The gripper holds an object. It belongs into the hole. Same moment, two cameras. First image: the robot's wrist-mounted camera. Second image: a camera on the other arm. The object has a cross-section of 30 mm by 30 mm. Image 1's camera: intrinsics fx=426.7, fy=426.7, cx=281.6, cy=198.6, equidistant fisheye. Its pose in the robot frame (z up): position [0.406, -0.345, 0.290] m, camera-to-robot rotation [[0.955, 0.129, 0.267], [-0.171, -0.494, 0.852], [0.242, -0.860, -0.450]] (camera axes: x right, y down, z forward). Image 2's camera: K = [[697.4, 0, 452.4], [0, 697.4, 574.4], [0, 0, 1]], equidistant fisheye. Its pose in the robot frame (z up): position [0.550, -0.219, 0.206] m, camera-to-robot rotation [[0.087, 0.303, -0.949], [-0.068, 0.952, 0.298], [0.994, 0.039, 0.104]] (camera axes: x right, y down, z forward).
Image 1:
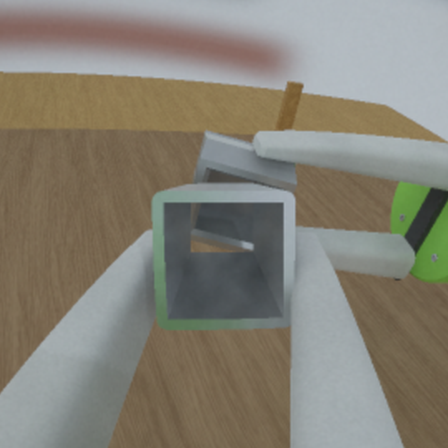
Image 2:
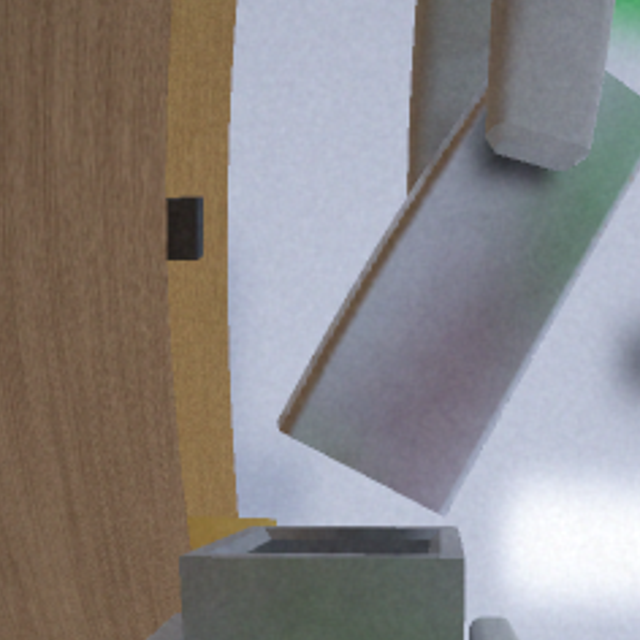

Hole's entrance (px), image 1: [235, 212]
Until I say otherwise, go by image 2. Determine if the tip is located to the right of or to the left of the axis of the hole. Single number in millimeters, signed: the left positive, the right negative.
-2.8
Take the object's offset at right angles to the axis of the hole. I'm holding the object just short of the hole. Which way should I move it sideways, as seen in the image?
Left.
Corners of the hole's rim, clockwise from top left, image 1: [209, 172], [280, 192], [259, 248], [193, 231]
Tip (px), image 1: [221, 221]
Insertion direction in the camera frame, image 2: [-0.01, 0.98, 0.17]
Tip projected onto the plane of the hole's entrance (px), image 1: [224, 205]
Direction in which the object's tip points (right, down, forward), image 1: [-0.15, -0.05, 0.99]
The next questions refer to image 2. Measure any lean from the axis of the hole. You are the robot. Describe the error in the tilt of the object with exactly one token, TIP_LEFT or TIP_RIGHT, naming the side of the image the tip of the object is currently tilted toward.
TIP_LEFT
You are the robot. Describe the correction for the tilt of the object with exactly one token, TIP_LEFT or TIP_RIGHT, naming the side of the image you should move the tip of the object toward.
TIP_RIGHT
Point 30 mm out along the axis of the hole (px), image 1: [230, 255]
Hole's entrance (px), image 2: [338, 538]
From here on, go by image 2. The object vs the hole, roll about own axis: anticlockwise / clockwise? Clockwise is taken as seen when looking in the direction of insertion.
Anticlockwise
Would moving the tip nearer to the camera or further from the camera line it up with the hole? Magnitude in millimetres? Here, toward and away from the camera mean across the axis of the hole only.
5.2 mm nearer
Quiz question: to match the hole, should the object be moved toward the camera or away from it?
Toward it
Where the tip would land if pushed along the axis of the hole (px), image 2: [354, 535]
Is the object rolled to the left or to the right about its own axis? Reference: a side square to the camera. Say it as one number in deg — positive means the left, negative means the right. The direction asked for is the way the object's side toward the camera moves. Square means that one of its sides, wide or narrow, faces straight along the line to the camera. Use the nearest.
-10
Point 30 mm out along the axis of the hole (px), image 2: [338, 360]
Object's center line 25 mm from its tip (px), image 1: [222, 228]
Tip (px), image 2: [353, 465]
